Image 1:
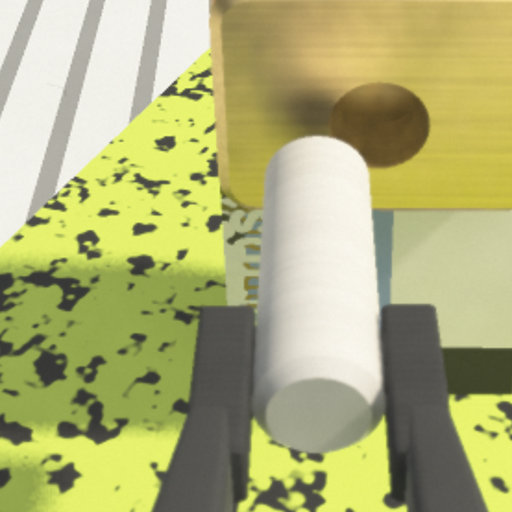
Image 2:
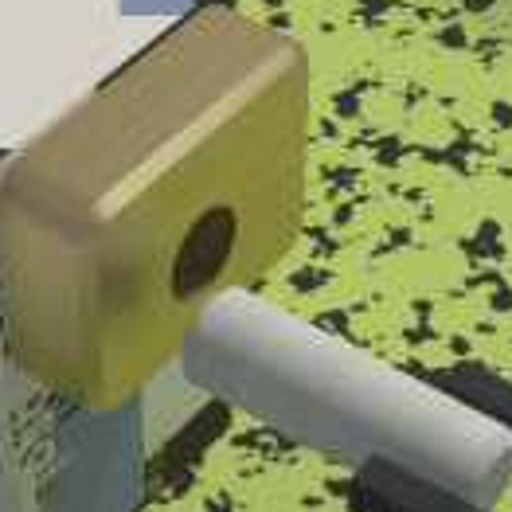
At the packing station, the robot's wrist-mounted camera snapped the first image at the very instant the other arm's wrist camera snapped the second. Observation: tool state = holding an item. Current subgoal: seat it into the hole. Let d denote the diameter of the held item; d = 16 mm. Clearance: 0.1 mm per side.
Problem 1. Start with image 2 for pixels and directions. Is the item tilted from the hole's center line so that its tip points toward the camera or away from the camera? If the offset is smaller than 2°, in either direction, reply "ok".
ok
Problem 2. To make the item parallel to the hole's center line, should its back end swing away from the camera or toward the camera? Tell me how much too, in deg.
Toward, 1°
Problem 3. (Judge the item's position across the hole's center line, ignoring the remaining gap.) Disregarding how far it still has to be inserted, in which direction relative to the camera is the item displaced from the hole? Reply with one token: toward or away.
toward
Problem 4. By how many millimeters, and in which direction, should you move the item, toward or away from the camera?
3 mm away from the camera
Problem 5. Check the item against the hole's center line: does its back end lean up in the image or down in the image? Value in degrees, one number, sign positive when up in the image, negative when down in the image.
+1
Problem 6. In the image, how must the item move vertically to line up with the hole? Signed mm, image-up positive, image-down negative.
+10 mm
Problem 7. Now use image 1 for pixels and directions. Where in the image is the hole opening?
(379, 126)
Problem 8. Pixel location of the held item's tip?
(316, 173)
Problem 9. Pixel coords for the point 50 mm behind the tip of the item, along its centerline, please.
(318, 411)
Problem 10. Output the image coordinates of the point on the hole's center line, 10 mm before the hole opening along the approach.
(381, 161)
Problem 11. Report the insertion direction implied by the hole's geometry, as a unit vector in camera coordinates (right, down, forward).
[0.02, -0.52, 0.85]
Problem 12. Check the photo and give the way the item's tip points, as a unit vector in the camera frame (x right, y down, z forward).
[0.00, -0.52, 0.85]
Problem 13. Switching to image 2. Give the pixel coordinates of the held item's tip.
(206, 330)
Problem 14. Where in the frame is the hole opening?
(203, 254)
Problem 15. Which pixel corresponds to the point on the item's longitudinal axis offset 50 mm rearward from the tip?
(489, 482)
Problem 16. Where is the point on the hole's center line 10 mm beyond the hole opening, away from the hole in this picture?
(255, 282)
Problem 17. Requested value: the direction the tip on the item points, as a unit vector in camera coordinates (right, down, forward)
[-0.79, -0.49, 0.37]
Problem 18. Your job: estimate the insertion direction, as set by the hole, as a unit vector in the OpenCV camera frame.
[-0.78, -0.50, 0.38]
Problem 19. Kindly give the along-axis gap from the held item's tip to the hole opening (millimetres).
8 mm
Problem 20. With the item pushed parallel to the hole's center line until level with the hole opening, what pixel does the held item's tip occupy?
(163, 306)
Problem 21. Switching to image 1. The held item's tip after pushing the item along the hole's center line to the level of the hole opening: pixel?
(317, 145)
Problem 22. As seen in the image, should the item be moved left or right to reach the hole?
Right
